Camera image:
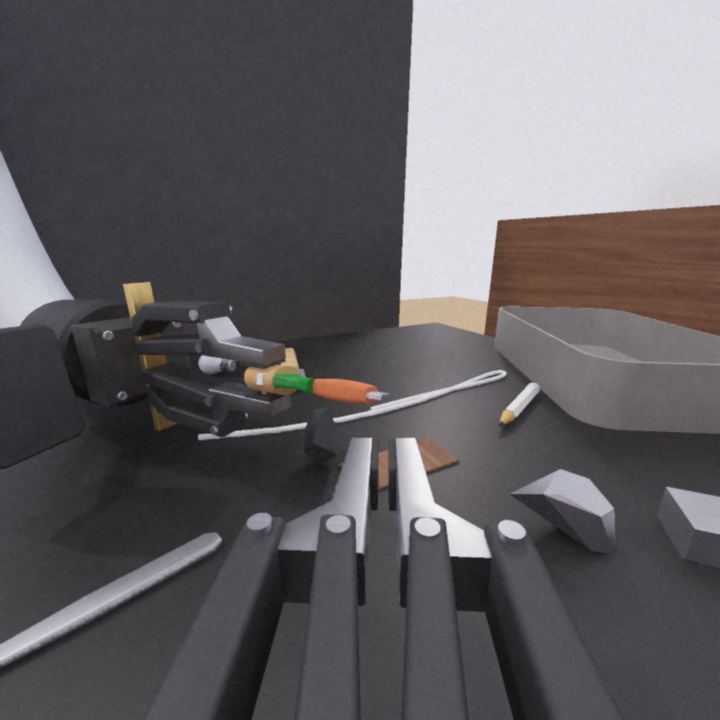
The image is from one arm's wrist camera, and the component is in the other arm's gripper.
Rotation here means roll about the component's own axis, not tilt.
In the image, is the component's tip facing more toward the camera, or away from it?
toward
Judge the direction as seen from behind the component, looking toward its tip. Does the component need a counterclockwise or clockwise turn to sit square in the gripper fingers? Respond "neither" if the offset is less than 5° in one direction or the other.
clockwise
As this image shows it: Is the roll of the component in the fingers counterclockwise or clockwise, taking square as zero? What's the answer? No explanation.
clockwise
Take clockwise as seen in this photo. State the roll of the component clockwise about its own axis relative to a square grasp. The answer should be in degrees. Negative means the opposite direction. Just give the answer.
17
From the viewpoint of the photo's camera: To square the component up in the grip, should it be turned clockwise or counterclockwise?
counterclockwise
